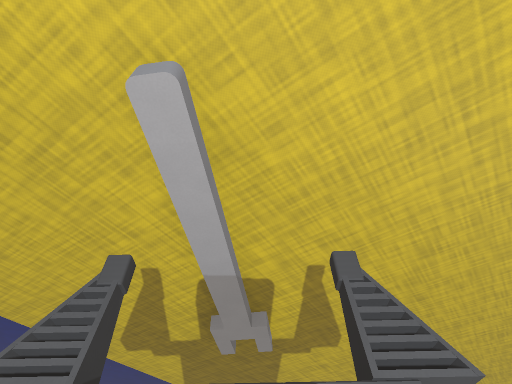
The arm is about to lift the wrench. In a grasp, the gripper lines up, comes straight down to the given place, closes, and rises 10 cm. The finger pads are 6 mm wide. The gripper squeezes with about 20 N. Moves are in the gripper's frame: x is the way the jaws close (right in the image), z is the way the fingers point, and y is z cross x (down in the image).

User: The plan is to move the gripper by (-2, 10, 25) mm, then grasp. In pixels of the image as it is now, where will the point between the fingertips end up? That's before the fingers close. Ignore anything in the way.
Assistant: (231, 231)

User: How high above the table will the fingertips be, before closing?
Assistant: 3 mm

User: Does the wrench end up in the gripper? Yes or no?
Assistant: Yes
